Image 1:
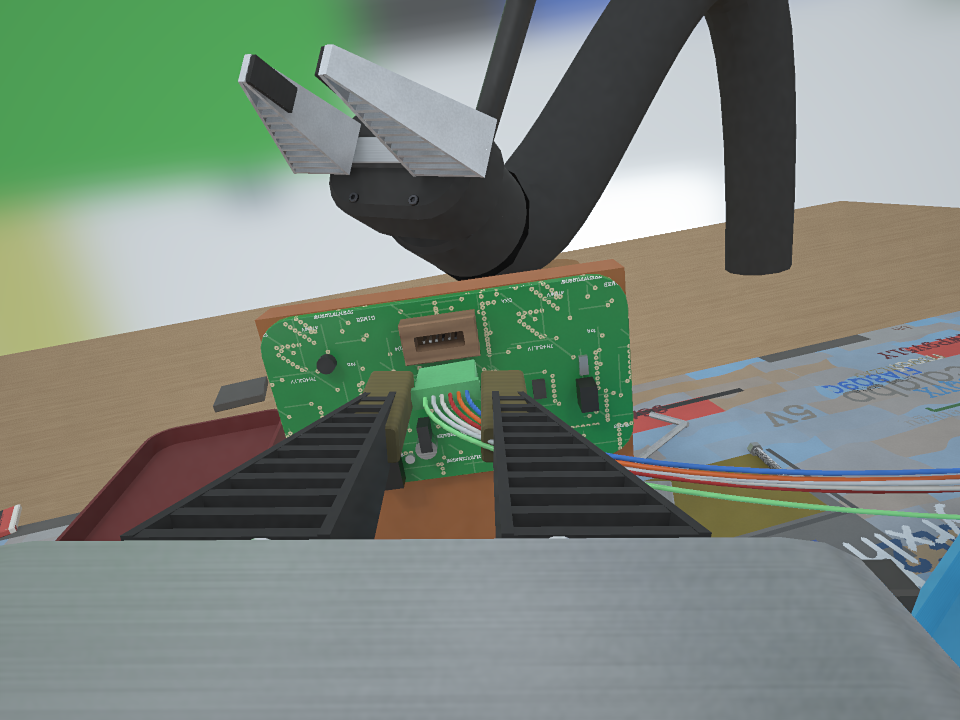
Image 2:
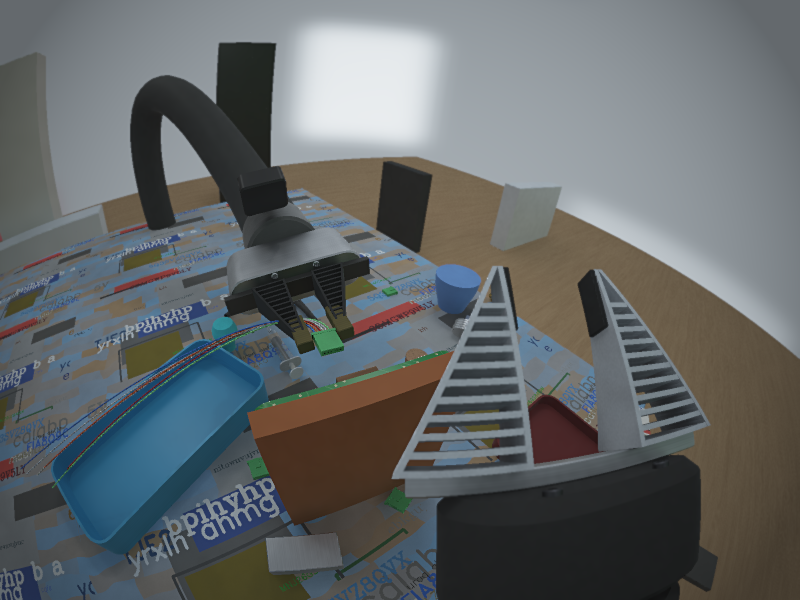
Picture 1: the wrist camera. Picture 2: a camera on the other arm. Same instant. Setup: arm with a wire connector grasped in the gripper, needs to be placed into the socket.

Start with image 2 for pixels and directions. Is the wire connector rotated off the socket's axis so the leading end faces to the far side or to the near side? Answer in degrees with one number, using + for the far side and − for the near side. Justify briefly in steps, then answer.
Leading end at [332, 351]
10 mm back along its center line: [327, 340]
If it were straight, that would be at [327, 340]
The difference has a component of 0.5 px to the near side
At about 1.14 px/mm, that's 0.5 / 1.14 = 0.4 mm
Its rear end leans asin(0.4 / 10) = 2° that way, so its leading end points to the far side
Answer: 2
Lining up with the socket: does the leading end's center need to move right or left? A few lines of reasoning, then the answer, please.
Leading end at [332, 351], socket at [355, 379]
Gap along the axis ≈ 25.8 mm
Pushed straight in, it lands at [349, 381]
Its miss has a component of 6.3 px left
Scale that way ≈ 1.81 px/mm
Offset = 6.3 / 1.81 = 3.5 mm
Answer: Right
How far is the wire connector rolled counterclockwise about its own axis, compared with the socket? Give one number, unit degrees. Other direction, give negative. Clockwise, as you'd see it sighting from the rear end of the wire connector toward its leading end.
1
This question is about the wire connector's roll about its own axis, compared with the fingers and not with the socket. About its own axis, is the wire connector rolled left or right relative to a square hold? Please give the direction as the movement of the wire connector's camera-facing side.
Right
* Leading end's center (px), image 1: [448, 371]
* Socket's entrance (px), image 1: [439, 341]
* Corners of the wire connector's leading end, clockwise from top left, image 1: [418, 368], [474, 358], [477, 374], [422, 384]
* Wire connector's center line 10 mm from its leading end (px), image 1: [446, 384]
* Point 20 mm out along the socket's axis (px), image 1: [435, 364]
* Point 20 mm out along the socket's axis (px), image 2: [342, 355]
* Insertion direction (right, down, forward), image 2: [0.49, 0.54, -0.69]
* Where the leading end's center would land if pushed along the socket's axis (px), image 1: [451, 340]
